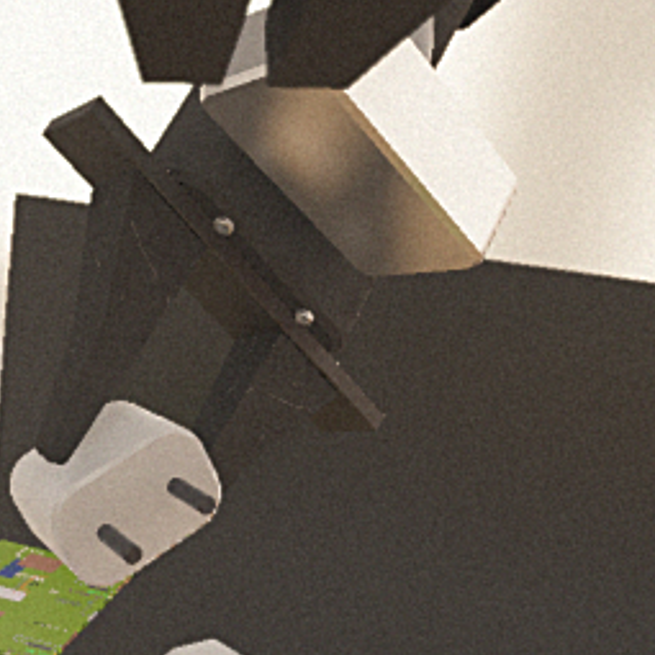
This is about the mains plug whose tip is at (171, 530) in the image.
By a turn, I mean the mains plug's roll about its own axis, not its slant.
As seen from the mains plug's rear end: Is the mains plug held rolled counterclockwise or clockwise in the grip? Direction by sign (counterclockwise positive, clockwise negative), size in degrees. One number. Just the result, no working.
19
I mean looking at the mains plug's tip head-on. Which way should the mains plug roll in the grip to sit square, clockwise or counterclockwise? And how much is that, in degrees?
counterclockwise, 19°
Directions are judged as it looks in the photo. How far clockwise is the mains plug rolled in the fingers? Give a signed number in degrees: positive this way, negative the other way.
19
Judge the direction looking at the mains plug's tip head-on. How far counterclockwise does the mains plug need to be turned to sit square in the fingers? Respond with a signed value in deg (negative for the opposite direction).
19
